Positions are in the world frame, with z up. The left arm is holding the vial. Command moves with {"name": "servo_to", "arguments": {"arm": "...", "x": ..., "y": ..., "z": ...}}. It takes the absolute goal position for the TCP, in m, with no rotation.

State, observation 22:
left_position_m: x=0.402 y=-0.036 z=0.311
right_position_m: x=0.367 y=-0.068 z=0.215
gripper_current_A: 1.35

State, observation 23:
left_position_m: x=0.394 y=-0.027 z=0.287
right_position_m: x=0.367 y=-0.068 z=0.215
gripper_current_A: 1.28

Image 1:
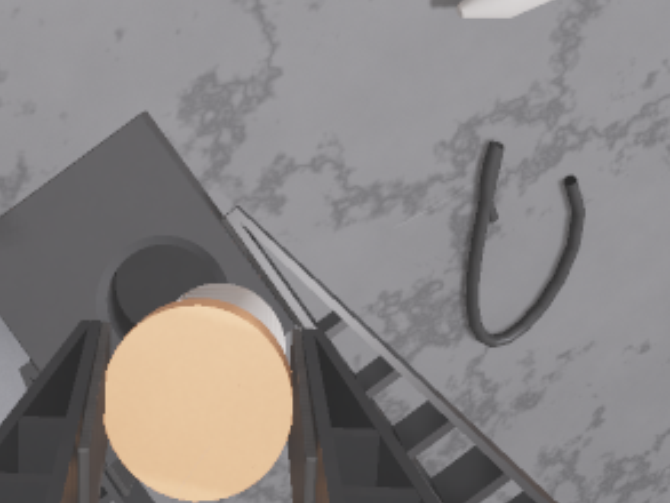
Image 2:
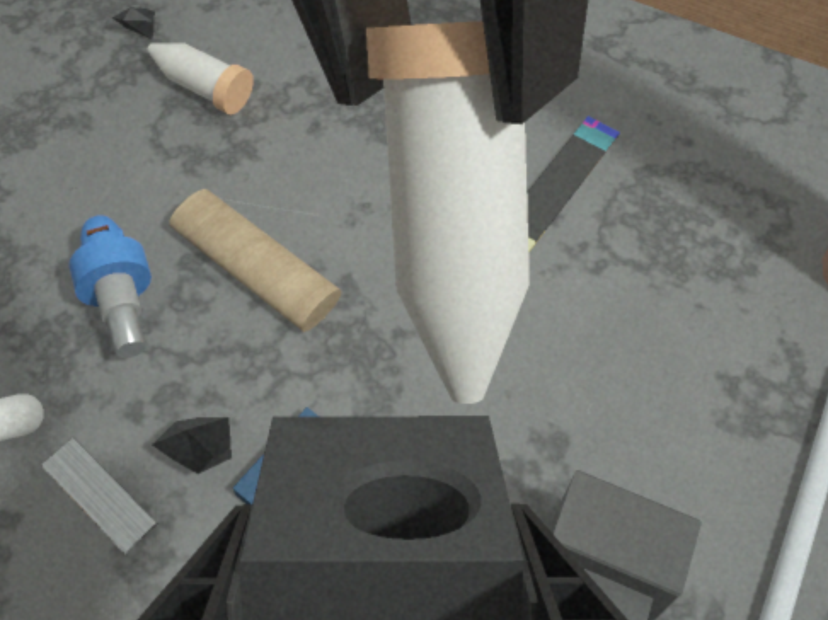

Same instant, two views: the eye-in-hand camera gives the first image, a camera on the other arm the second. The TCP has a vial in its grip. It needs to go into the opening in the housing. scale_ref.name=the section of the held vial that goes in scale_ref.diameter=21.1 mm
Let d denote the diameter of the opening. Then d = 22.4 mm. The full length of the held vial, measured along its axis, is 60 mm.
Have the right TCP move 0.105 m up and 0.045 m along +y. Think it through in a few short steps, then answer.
Now at x=0.367 y=-0.068 z=0.215
Move by x=0.000 y=0.045 z=0.105
x: 0.367 + 0.000 = 0.367
y: -0.068 + 0.045 = -0.023
z: 0.215 + 0.105 = 0.320
Final answer: {"name": "servo_to", "arguments": {"arm": "right", "x": 0.367, "y": -0.023, "z": 0.320}}
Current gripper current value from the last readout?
1.28 A
